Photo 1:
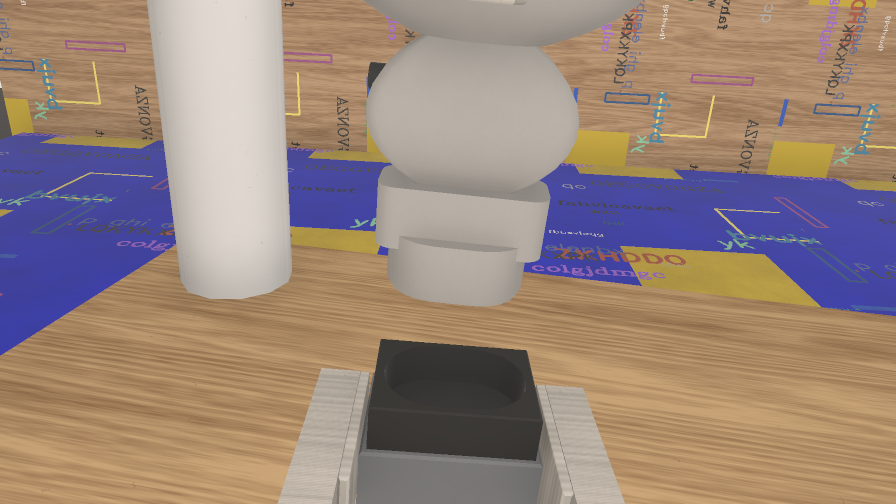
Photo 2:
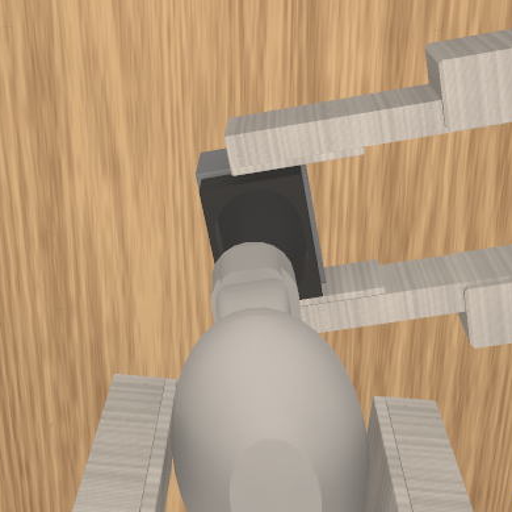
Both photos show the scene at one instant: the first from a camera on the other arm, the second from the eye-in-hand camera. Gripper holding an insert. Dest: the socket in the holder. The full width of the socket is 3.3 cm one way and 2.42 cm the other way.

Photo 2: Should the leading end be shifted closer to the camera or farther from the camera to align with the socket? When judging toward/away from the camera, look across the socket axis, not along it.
Closer
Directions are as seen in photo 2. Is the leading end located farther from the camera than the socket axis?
Yes
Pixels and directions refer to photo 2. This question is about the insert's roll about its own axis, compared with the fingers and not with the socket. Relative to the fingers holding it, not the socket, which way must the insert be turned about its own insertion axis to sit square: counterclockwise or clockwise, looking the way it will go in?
Clockwise
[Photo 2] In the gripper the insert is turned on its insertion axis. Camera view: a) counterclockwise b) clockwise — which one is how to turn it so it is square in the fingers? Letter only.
b
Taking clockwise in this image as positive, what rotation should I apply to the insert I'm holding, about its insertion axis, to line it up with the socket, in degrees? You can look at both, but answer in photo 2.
-3°
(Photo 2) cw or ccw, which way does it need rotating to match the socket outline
ccw
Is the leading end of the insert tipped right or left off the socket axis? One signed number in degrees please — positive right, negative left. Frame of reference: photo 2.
-3
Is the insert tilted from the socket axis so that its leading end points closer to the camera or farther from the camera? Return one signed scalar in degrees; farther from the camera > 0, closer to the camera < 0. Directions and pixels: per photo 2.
0
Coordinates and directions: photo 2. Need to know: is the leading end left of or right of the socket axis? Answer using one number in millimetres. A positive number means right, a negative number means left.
-1.8
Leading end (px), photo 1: [453, 281]
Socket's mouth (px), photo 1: [455, 375]
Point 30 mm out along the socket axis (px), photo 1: [469, 258]
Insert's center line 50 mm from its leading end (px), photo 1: [479, 47]
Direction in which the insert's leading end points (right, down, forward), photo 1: [-0.09, 0.89, 0.44]
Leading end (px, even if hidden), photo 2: [255, 293]
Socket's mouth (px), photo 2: [262, 245]
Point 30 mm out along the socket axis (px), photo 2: [262, 295]
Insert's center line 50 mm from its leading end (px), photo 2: [266, 408]
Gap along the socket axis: 23.1 mm
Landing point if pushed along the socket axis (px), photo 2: [255, 255]
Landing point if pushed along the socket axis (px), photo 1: [444, 369]
